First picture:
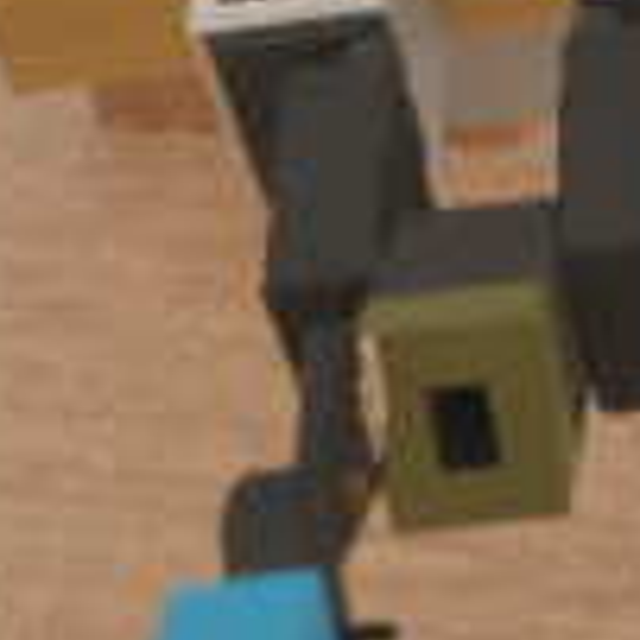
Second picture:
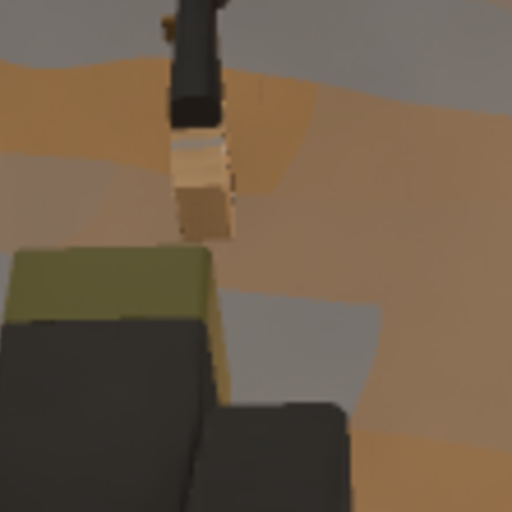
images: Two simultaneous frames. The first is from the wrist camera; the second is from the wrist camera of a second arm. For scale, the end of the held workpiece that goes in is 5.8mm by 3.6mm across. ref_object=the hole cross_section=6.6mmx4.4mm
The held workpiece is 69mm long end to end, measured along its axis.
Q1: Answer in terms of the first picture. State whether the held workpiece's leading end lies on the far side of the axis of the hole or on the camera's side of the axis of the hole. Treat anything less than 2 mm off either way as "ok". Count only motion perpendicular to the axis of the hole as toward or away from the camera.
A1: Camera's side

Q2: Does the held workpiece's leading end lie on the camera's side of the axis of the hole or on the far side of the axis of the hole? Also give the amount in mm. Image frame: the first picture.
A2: Camera's side, 3 mm

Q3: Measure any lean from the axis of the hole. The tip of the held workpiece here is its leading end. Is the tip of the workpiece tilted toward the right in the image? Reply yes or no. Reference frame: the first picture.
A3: no

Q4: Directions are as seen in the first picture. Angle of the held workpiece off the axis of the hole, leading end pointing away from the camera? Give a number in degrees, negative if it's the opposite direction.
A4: +4

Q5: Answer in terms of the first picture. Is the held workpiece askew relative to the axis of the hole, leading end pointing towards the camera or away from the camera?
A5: Away

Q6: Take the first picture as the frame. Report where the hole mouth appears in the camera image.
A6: (463, 428)

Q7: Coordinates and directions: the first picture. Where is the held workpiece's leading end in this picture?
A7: (354, 378)

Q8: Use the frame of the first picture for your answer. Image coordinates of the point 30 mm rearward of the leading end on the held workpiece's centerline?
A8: (304, 572)

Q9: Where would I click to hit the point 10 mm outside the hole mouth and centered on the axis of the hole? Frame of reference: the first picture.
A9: (446, 492)

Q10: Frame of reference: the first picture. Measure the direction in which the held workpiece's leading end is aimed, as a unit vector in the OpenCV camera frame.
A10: [-0.02, -0.46, 0.89]

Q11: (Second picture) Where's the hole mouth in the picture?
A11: (126, 323)

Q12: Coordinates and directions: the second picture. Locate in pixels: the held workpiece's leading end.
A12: (203, 214)

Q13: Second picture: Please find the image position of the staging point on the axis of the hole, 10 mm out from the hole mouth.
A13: (136, 222)

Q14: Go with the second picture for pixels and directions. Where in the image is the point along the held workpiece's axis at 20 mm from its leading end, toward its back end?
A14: (199, 22)

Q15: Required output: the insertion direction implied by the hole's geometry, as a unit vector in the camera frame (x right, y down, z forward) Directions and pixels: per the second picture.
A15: [0.03, 0.77, -0.64]

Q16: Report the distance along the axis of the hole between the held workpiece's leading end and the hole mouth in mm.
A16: 4 mm

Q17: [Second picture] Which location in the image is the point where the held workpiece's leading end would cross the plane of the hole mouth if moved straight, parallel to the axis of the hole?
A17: (200, 257)

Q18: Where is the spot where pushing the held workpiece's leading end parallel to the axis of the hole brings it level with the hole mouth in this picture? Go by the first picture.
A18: (363, 353)
